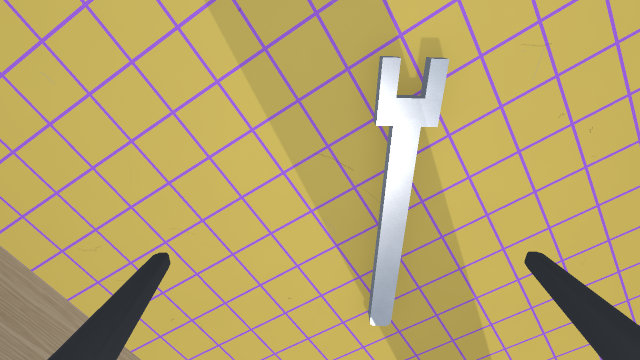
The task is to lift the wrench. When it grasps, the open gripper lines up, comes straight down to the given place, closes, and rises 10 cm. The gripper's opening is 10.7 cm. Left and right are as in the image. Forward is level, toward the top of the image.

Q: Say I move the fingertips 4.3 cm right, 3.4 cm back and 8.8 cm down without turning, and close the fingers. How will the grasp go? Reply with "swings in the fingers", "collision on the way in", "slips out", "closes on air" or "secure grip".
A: closes on air

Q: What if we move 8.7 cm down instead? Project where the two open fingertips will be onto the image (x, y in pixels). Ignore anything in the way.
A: (233, 156) and (434, 156)

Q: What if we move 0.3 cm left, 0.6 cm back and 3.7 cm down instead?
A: (200, 213) and (464, 213)

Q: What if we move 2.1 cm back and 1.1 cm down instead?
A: (192, 287) and (493, 285)

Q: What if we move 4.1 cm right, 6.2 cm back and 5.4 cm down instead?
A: (310, 291) and (514, 290)

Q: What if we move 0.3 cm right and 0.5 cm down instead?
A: (185, 248) and (526, 247)
